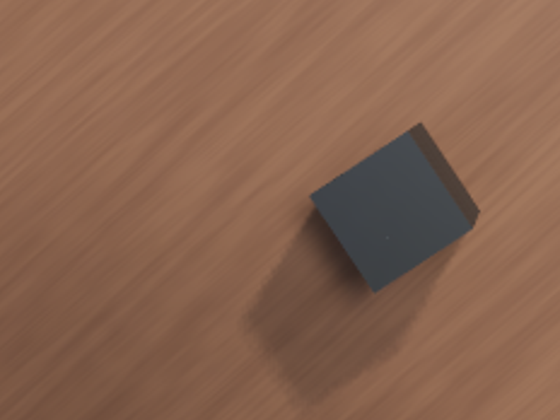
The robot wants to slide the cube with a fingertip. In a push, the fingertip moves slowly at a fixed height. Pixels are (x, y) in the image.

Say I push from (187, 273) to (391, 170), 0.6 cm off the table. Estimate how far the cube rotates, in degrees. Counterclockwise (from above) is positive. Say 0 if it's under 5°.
-32
